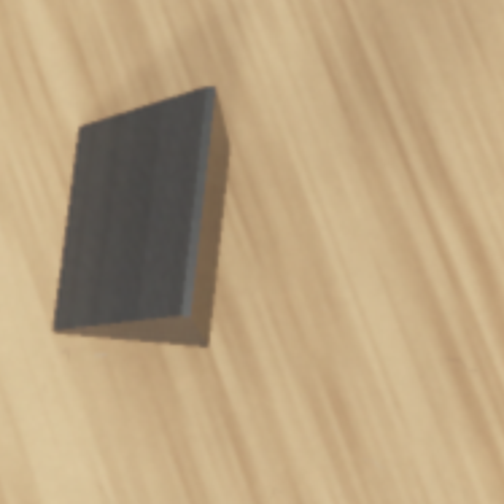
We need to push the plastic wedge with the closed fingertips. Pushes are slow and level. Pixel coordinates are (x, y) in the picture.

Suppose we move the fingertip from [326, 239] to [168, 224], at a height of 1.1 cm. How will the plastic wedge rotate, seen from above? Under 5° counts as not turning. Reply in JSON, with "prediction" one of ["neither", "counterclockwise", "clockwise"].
{"prediction": "neither"}
